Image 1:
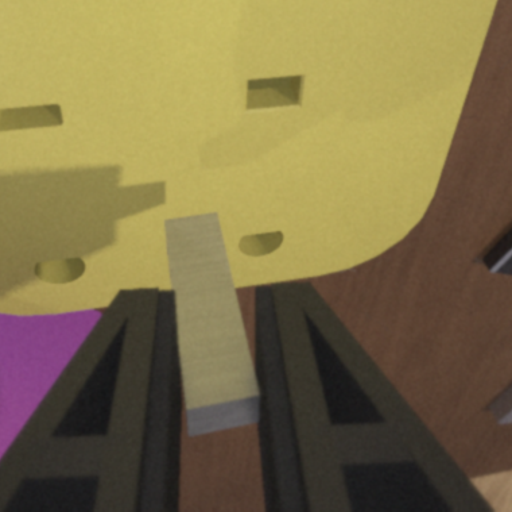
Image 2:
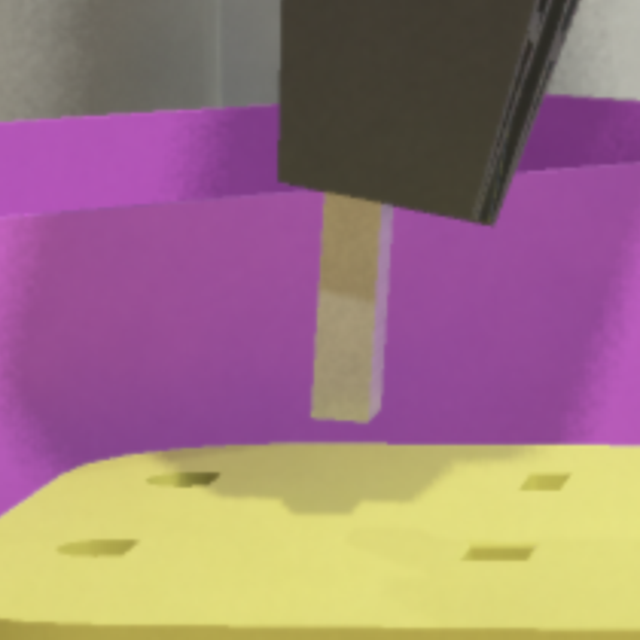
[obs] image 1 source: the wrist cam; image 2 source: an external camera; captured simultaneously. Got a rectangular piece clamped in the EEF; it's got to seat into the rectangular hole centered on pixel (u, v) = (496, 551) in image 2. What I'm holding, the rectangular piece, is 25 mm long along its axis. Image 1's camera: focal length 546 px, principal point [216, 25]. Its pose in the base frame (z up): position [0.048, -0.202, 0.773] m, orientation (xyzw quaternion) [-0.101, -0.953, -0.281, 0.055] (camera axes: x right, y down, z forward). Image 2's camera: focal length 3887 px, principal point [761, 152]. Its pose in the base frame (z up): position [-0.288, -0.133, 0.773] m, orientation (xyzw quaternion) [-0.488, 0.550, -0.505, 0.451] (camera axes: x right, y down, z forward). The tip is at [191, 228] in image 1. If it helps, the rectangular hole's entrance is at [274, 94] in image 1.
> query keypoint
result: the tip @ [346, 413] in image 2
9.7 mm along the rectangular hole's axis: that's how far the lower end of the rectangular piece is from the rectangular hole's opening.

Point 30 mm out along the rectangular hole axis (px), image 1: [348, 282]
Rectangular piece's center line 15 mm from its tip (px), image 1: [208, 327]
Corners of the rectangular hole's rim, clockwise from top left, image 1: [248, 81], [302, 76], [298, 106], [246, 111]
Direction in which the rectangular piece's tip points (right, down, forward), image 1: [-0.17, -0.46, 0.87]
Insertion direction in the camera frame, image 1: [-0.16, -0.52, 0.84]
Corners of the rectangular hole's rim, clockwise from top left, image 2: [470, 542], [534, 542], [523, 560], [457, 559]
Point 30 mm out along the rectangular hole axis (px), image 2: [493, 199]
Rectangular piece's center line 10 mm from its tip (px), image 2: [353, 301]
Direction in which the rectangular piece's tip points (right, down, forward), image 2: [-0.07, 0.99, 0.10]
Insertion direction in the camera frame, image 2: [0.00, 1.00, 0.08]
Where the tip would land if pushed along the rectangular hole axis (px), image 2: [347, 521]
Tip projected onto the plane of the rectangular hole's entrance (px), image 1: [184, 177]
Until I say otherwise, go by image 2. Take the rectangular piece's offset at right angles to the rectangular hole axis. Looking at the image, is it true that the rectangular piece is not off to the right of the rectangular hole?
Yes
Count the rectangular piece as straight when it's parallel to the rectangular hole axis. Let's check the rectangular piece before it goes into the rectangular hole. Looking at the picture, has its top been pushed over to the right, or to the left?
Right
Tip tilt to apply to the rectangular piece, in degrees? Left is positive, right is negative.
-4°
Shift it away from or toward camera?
Toward
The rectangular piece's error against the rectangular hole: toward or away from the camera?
Away
